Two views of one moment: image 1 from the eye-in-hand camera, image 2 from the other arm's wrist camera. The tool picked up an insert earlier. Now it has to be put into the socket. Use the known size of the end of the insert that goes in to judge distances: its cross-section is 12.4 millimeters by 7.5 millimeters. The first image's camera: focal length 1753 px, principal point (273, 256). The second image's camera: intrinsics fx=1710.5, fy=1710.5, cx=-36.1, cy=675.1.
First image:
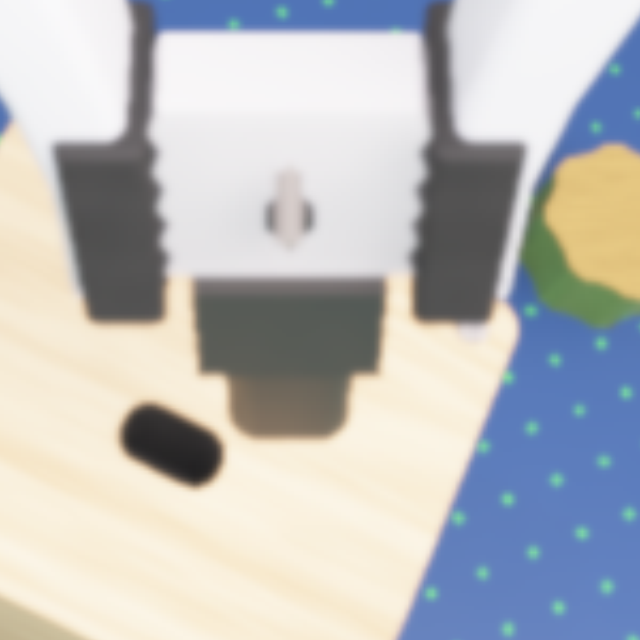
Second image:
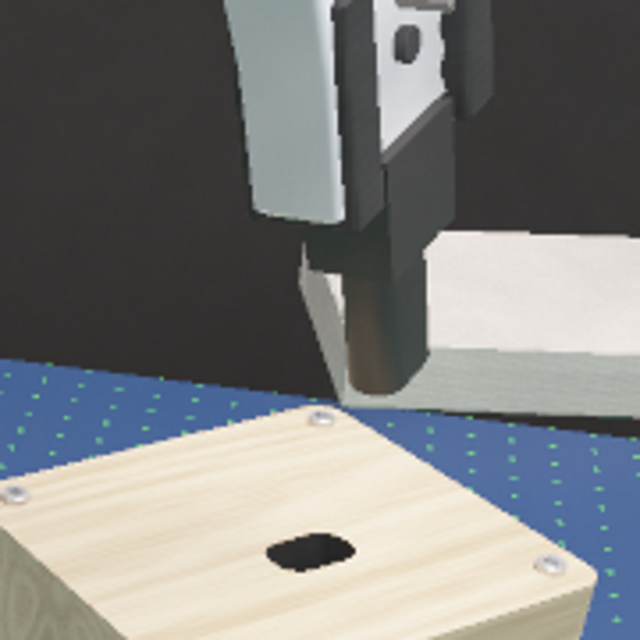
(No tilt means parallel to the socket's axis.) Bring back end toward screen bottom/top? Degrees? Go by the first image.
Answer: Toward screen bottom, 7°
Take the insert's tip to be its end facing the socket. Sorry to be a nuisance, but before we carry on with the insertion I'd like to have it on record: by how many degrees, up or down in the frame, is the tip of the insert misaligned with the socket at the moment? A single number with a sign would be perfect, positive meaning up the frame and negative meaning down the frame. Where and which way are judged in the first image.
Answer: -7°
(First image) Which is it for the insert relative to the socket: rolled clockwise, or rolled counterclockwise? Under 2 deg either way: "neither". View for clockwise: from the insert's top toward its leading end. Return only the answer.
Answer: counterclockwise
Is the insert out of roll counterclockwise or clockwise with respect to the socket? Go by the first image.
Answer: counterclockwise
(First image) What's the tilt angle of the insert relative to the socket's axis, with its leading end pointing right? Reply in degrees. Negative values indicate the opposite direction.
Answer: +13
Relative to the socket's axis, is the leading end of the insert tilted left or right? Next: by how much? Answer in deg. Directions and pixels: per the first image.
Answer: right, 13 deg
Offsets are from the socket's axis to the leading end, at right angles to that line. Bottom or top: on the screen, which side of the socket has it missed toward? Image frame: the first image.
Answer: bottom
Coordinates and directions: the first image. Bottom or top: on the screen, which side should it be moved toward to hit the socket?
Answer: top
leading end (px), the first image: (289, 409)
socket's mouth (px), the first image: (172, 445)
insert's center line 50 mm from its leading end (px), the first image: (289, 121)
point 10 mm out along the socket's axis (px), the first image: (188, 417)
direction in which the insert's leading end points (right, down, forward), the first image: [0.01, 0.51, 0.86]
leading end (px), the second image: (389, 370)
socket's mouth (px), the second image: (310, 551)
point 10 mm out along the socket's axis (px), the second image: (321, 486)
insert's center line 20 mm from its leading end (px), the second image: (381, 230)
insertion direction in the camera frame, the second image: [-0.03, 0.82, 0.57]
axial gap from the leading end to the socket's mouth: 24.9 mm
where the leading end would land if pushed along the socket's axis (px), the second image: (358, 538)
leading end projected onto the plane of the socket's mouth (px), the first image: (237, 478)
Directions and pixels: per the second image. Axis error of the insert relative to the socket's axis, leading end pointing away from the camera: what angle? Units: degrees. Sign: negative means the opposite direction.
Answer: +10
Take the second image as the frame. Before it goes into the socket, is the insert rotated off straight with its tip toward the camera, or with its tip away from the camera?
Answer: It's rotated with its tip away from the camera.
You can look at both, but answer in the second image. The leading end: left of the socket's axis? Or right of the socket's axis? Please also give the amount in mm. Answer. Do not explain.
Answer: right, 6.0 mm
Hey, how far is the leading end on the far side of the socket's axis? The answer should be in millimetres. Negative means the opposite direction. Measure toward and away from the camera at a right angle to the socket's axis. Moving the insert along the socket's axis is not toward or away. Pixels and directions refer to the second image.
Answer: +5.7
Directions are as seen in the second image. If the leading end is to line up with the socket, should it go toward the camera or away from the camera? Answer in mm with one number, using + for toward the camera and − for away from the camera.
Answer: +5.7
